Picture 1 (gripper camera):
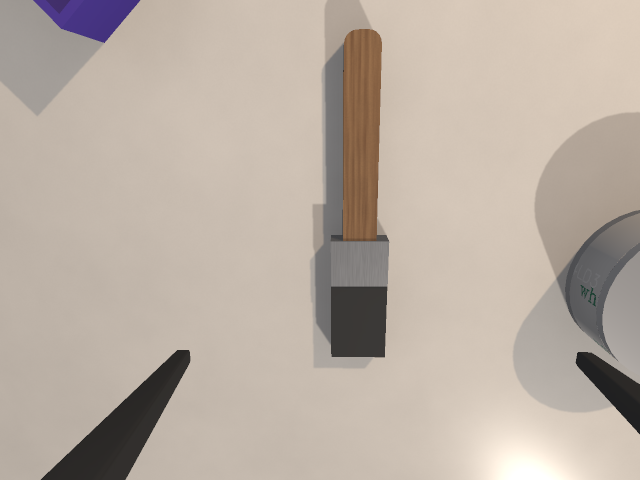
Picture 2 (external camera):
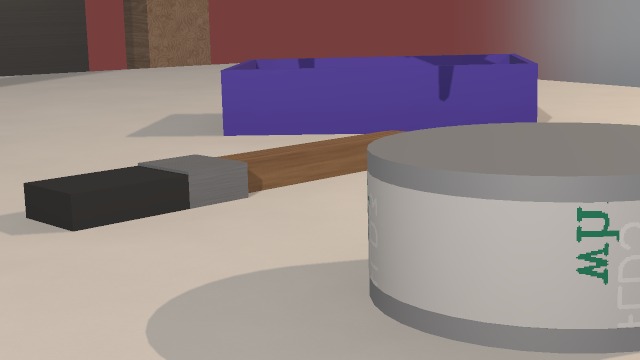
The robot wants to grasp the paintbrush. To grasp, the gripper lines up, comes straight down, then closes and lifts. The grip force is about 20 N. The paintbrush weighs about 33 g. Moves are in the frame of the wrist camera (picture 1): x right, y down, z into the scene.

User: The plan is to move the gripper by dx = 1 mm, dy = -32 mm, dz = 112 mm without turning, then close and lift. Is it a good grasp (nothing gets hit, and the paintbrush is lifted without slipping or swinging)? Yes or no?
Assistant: No

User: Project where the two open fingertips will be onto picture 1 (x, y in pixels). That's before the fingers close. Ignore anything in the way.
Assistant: [257, 237] and [446, 236]

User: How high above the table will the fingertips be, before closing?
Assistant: 15 mm

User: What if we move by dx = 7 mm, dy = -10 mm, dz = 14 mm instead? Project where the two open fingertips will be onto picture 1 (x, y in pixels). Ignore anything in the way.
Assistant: [228, 307] and [570, 308]

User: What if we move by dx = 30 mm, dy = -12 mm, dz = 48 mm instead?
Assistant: [308, 288] and [576, 288]

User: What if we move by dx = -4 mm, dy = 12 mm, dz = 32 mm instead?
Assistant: [207, 365] and [504, 367]

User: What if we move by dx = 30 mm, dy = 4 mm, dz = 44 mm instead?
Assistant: [307, 333] and [584, 334]

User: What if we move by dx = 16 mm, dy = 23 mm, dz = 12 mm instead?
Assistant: [257, 422] and [606, 426]

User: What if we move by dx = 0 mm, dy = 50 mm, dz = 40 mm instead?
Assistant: [224, 463] and [506, 468]
